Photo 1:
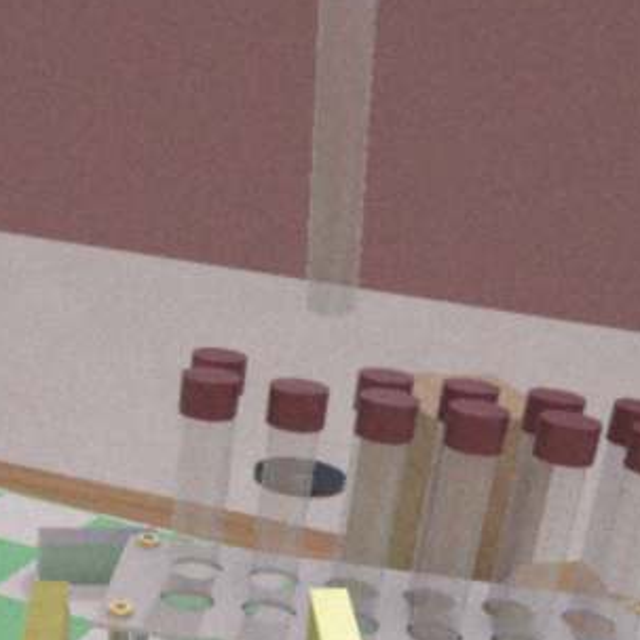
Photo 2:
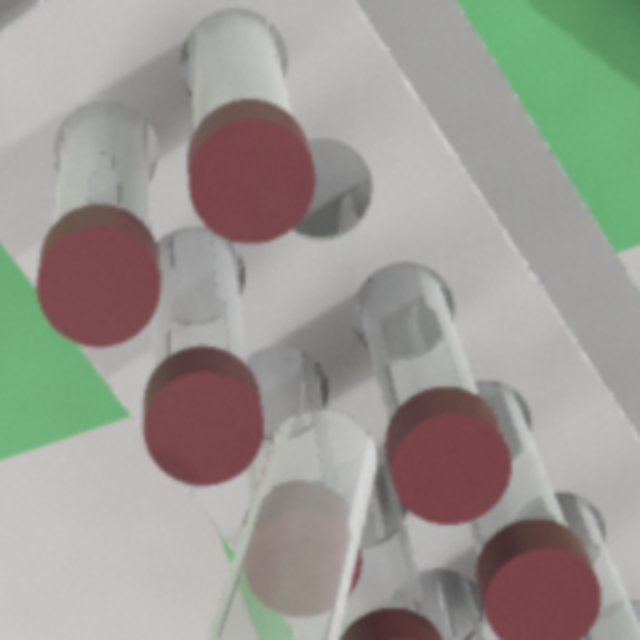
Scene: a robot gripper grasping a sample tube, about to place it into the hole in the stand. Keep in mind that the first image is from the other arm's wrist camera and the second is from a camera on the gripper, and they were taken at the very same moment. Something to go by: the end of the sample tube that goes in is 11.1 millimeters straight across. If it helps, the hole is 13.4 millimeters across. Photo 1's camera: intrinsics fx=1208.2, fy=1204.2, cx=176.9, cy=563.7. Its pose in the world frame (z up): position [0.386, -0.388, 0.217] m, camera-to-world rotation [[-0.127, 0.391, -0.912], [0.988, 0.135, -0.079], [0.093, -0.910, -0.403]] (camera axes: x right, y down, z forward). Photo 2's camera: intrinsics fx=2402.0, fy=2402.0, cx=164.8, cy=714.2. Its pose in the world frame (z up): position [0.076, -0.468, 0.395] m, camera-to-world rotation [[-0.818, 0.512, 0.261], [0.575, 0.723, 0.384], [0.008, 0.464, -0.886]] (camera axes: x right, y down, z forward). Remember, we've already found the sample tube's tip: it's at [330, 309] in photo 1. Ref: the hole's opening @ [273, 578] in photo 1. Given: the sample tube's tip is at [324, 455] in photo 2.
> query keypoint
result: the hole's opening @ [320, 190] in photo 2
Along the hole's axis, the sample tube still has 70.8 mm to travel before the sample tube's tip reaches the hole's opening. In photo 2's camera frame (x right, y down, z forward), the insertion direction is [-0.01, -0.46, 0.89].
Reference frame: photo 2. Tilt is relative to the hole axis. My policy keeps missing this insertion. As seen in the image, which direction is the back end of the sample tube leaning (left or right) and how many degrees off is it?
Left, 10 degrees
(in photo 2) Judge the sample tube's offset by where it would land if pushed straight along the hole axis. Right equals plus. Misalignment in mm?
-5.8 mm
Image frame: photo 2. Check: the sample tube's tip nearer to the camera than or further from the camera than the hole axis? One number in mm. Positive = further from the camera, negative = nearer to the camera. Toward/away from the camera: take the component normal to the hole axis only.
7.1
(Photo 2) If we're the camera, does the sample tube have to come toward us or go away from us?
toward us
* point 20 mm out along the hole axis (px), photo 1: [283, 505]
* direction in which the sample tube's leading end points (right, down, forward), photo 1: [0.01, 0.85, 0.53]
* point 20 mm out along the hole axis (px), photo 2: [331, 235]
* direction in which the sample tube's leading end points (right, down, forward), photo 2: [0.16, -0.47, 0.87]
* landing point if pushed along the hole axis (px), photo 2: [287, 253]
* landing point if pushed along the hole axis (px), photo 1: [289, 593]
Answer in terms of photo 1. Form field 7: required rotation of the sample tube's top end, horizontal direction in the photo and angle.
Right, 5°
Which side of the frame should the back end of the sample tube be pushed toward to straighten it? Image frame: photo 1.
Right
